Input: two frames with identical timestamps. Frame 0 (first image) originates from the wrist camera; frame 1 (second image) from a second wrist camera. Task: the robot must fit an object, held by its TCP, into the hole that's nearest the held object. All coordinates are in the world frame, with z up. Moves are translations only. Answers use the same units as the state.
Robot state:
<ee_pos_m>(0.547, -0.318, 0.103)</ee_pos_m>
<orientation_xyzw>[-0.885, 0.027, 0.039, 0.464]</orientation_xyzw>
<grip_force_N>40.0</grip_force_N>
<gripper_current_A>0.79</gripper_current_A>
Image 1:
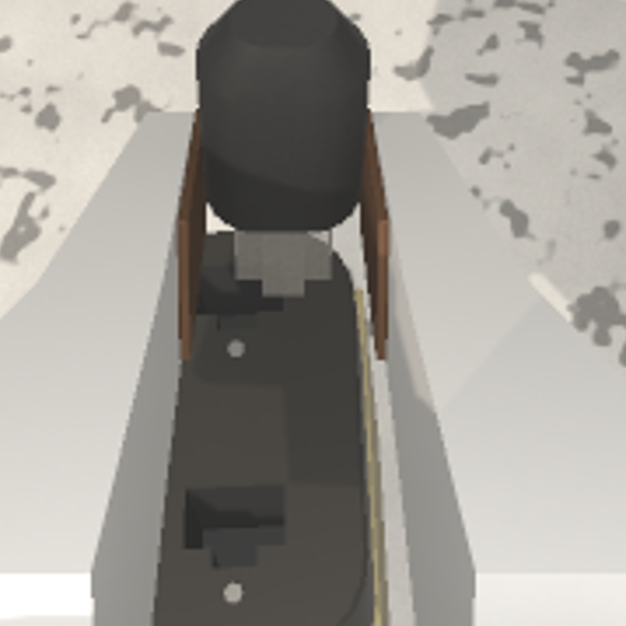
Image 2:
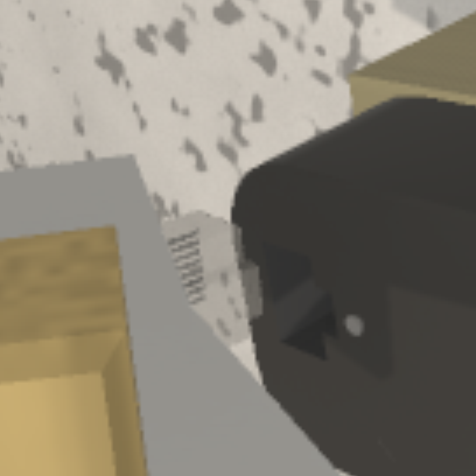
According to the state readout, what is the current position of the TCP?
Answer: (0.547, -0.318, 0.103)
